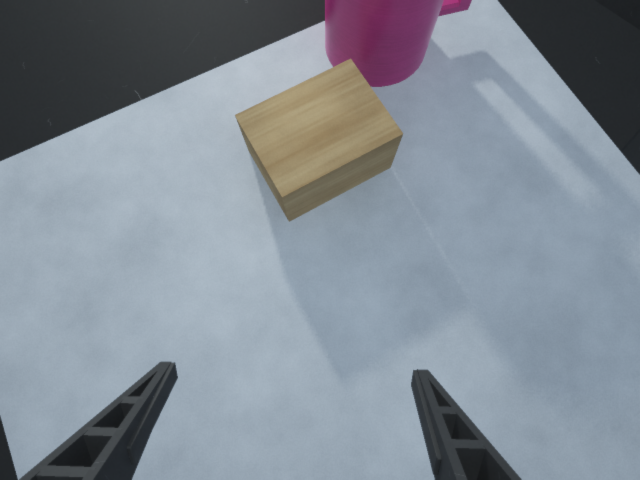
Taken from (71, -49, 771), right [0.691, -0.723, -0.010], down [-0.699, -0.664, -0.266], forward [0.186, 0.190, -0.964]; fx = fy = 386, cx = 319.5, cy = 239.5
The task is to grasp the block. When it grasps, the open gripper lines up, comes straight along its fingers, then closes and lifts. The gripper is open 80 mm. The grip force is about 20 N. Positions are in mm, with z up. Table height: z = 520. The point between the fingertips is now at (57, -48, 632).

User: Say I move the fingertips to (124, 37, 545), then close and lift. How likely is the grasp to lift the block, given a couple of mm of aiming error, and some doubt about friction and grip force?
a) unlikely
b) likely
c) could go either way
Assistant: a

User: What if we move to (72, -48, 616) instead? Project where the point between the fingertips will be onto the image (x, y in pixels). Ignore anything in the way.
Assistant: (324, 340)

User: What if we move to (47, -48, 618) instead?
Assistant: (277, 392)

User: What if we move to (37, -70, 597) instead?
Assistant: (303, 445)

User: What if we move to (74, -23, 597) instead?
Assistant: (287, 298)

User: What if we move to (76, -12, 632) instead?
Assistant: (260, 264)

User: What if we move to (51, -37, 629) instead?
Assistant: (259, 362)

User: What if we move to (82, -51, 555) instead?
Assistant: (340, 332)

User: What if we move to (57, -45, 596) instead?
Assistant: (295, 362)
